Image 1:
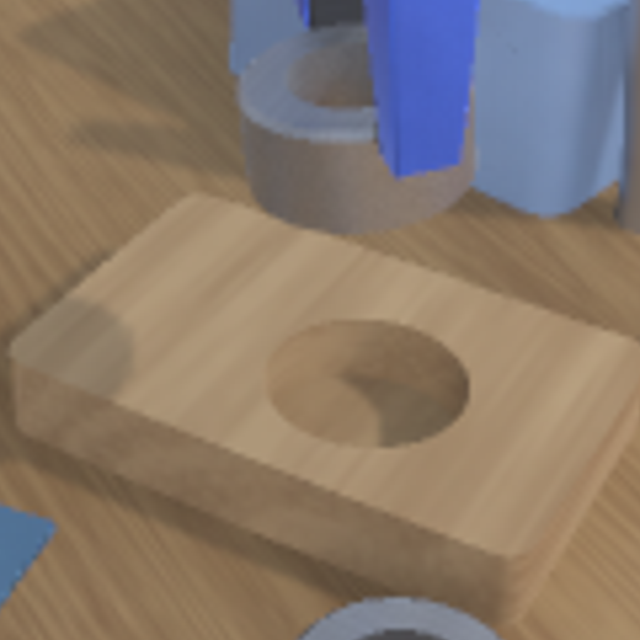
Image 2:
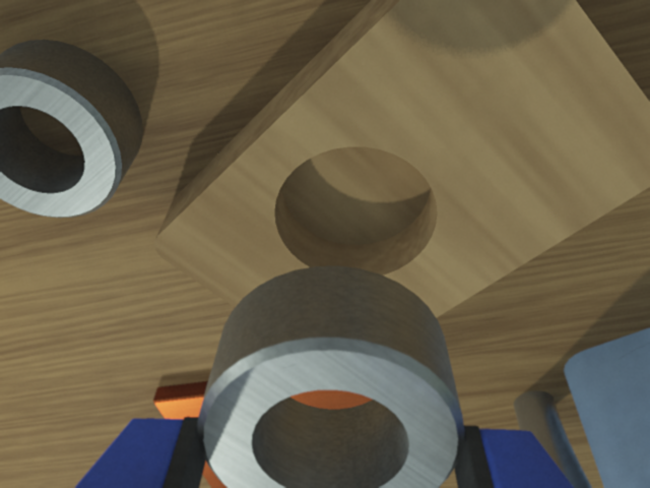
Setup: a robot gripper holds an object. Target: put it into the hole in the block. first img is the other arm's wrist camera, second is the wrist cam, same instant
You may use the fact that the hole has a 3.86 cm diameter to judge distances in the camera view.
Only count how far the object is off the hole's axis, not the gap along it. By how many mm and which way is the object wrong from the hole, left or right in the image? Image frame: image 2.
3.8 mm left
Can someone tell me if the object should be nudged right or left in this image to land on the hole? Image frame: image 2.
It should be nudged right.
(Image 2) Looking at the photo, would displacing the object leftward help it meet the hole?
No
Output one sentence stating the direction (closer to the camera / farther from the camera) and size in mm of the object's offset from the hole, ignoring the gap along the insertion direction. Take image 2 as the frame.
The object is 5.4 mm closer to the camera.
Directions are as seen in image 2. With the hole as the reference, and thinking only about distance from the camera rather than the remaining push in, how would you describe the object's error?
Closer to the camera than the target
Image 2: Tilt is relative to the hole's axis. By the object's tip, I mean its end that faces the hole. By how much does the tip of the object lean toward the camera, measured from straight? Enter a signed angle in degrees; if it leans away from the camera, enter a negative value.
-8°
